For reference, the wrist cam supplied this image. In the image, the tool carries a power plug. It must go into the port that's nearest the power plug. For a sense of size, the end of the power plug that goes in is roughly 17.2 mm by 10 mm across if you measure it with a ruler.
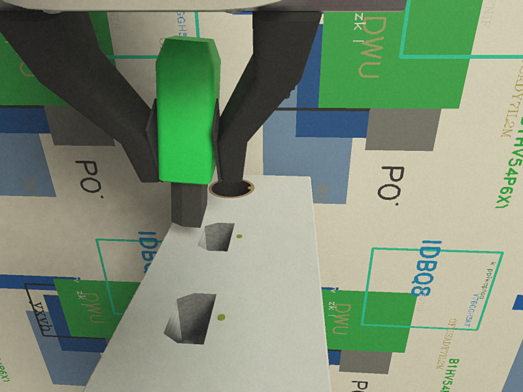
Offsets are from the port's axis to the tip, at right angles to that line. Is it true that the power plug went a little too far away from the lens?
Yes
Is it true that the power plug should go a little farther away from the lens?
No
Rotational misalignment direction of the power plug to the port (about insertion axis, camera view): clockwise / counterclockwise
counterclockwise
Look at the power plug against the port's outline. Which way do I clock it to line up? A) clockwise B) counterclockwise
A
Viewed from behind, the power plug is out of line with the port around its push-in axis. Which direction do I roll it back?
Clockwise
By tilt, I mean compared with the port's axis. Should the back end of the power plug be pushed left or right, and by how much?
Left, 5°
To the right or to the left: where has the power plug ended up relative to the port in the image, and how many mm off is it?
To the left, 8.5 mm
